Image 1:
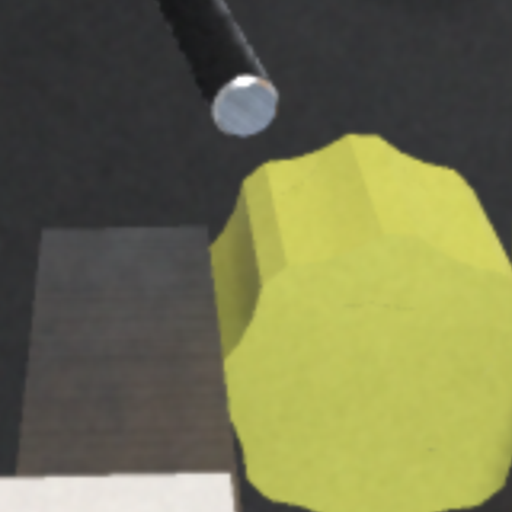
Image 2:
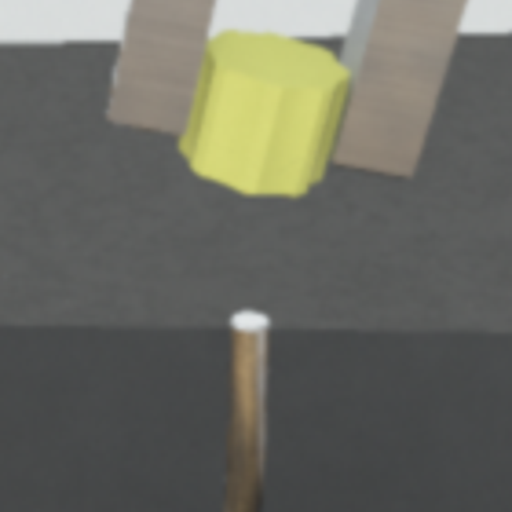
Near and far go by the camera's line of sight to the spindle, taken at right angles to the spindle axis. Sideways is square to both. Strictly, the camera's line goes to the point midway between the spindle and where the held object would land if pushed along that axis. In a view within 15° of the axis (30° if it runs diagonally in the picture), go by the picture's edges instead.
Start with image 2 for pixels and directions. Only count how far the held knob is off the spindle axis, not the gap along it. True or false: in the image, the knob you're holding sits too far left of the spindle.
True
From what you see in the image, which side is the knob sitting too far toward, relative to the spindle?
The left
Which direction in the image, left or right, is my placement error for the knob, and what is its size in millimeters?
Left, 1.2 mm
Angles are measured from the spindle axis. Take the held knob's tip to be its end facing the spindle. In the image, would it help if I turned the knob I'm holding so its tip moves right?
Yes
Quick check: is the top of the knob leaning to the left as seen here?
No.
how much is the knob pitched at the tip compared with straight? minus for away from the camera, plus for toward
-7°
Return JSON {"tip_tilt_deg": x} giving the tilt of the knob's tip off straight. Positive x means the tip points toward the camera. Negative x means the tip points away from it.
{"tip_tilt_deg": -7}
